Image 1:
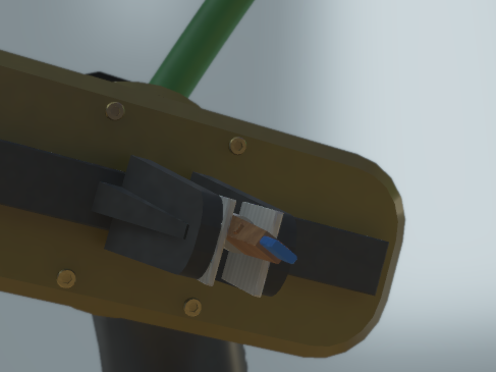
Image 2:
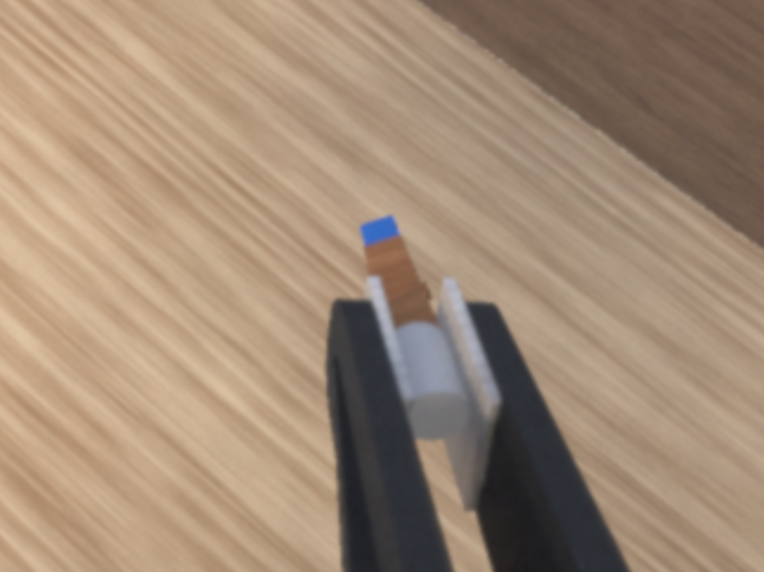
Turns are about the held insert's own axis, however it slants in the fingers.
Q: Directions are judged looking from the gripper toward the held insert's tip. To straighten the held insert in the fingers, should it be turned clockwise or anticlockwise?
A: Clockwise
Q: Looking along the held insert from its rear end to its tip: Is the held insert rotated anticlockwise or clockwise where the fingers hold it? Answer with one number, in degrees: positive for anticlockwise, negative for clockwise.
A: 24
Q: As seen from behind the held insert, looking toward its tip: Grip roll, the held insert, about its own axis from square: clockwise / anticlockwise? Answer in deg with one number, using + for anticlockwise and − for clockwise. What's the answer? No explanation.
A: 24
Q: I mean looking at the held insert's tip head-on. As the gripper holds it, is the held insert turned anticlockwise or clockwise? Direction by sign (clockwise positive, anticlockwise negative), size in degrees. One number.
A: 24
